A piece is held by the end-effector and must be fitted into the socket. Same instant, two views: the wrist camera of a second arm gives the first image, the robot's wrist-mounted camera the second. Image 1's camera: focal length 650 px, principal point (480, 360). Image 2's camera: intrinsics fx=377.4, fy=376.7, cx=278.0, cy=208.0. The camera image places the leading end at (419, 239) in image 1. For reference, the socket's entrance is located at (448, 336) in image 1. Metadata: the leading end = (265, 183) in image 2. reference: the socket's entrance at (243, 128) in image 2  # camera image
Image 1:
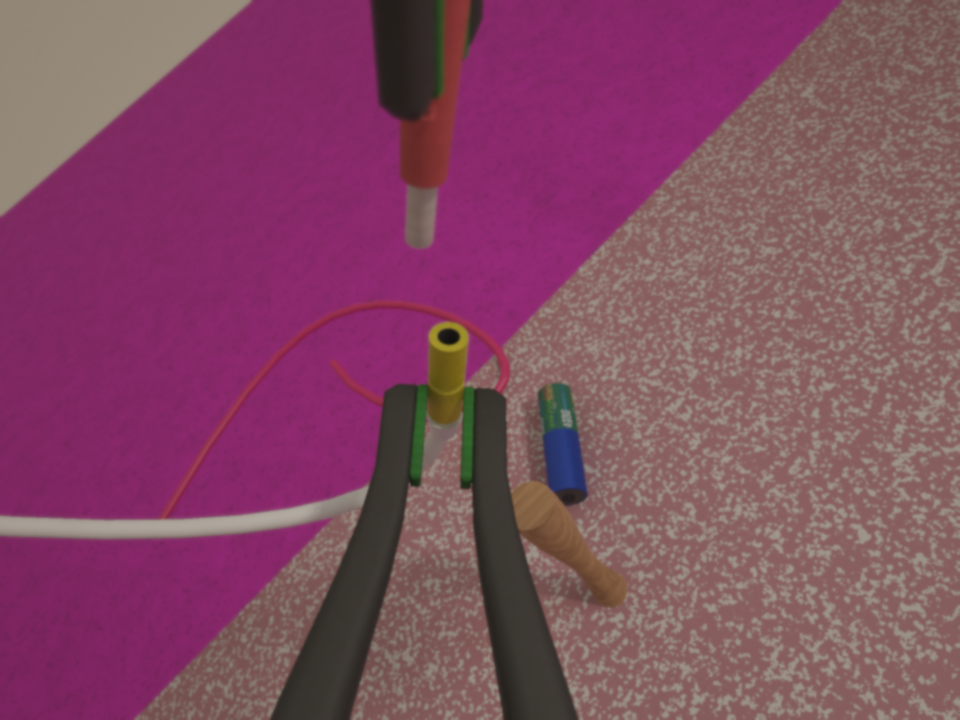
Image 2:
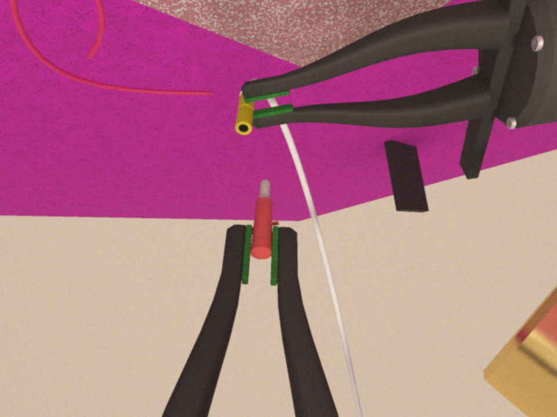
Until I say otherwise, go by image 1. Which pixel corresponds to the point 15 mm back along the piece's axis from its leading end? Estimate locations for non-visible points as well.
(425, 140)
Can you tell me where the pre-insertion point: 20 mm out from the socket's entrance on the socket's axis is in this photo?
(453, 250)
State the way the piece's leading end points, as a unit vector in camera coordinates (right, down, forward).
[-0.12, 0.63, 0.77]
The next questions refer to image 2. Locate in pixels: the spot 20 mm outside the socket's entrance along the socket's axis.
(239, 160)
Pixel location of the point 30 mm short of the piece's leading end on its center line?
(261, 245)
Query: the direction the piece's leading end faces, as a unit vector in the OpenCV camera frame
[0.02, -0.73, 0.68]
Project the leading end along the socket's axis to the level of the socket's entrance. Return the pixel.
(268, 133)
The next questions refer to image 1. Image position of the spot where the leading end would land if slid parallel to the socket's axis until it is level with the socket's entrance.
(418, 377)
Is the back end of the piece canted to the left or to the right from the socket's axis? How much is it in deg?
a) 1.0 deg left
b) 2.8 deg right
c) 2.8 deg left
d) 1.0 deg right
b
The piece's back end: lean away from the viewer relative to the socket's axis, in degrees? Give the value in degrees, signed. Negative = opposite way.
-0.7
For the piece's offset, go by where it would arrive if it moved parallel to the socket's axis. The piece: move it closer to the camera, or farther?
Farther
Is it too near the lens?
Yes
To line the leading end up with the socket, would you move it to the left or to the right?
Right
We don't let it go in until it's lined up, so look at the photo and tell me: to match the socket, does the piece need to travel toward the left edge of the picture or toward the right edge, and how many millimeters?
Toward the right edge, 5.0 mm
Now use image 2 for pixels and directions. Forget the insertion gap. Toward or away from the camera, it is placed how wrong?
Too far away from the camera
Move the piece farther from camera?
No
